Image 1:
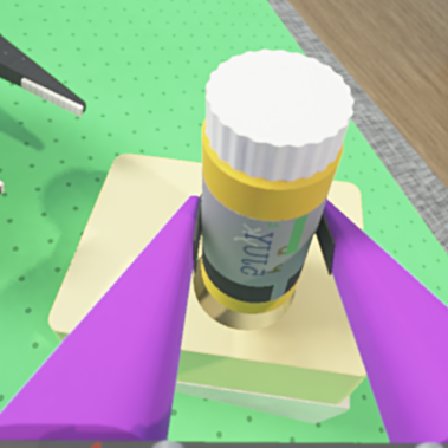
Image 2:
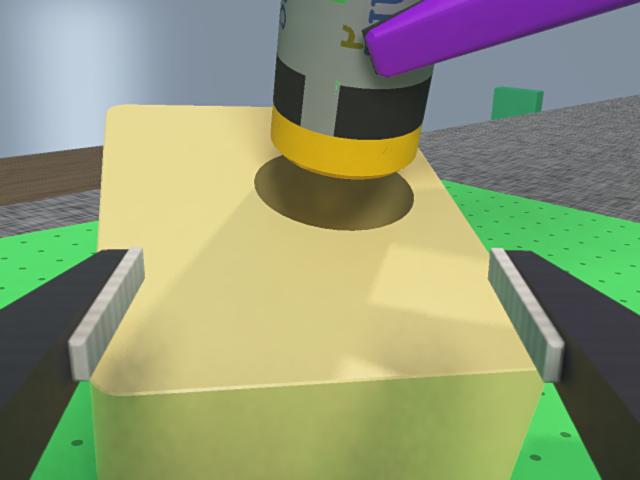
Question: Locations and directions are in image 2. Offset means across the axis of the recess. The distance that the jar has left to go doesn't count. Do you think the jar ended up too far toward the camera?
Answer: No
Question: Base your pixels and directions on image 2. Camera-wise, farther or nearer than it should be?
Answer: Farther
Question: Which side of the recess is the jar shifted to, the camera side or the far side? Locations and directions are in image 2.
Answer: The far side, 2 mm.
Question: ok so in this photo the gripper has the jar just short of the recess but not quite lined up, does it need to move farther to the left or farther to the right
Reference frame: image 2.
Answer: farther to the left
